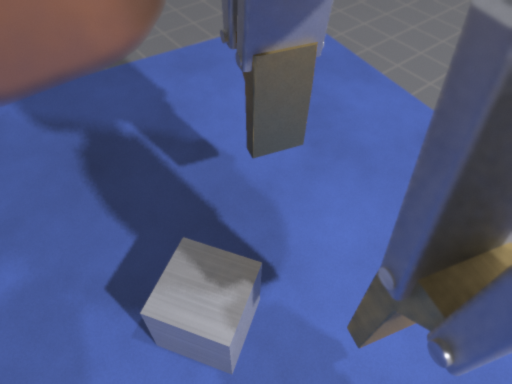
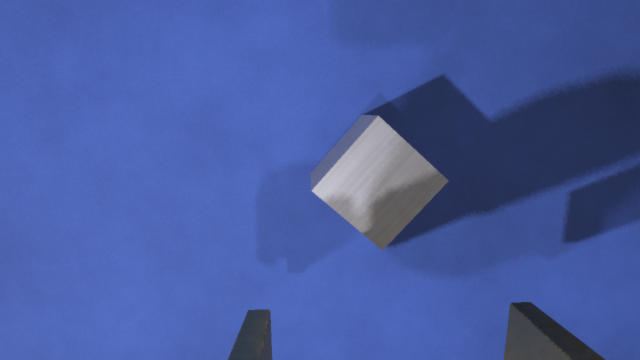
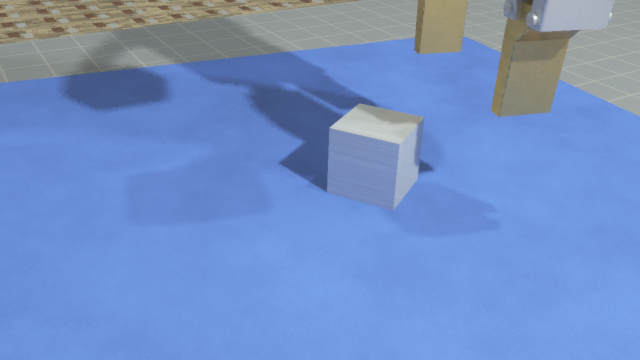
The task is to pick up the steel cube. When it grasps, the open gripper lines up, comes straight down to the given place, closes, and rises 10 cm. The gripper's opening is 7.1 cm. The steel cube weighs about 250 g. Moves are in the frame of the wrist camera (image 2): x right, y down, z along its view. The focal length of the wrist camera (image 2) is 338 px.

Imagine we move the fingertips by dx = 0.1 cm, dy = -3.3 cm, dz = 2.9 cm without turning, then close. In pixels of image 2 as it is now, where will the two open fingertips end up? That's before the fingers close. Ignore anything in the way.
(284, 220) and (467, 217)

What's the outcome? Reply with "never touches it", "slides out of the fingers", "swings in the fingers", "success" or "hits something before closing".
slides out of the fingers
